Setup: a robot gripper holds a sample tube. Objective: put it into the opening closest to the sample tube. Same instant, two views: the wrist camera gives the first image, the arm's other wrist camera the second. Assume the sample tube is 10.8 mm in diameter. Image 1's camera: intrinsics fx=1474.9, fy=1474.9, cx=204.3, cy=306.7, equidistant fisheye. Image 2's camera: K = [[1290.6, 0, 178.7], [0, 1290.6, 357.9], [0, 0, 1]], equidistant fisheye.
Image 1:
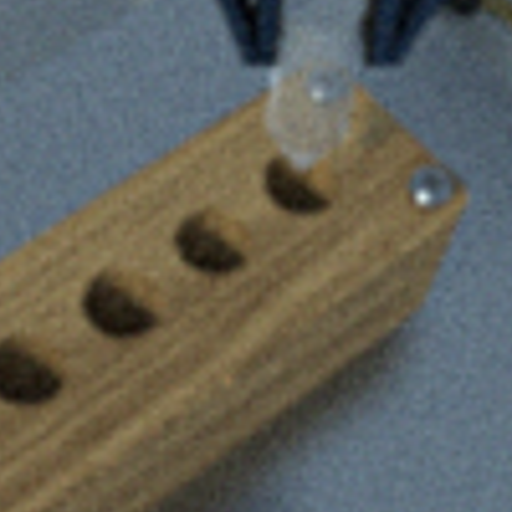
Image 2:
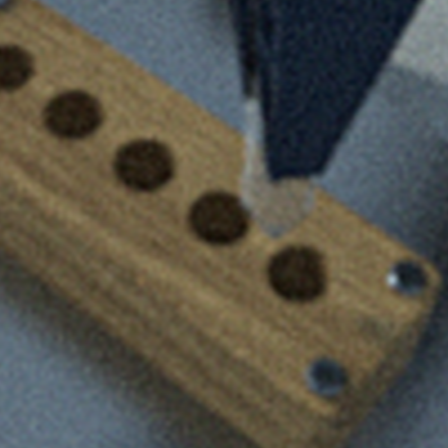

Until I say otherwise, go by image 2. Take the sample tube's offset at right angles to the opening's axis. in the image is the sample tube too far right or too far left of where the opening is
too far left
